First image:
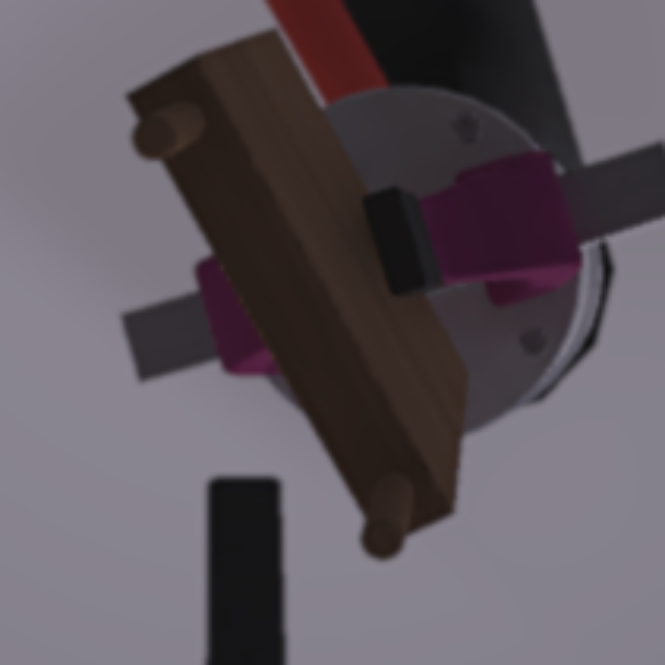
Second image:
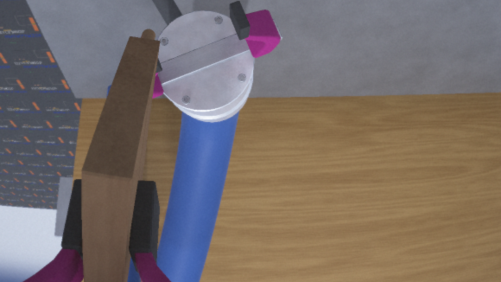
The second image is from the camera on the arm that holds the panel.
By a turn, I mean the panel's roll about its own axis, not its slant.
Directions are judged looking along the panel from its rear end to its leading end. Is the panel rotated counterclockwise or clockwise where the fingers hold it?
Clockwise
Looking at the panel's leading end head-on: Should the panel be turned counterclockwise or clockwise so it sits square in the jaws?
Clockwise
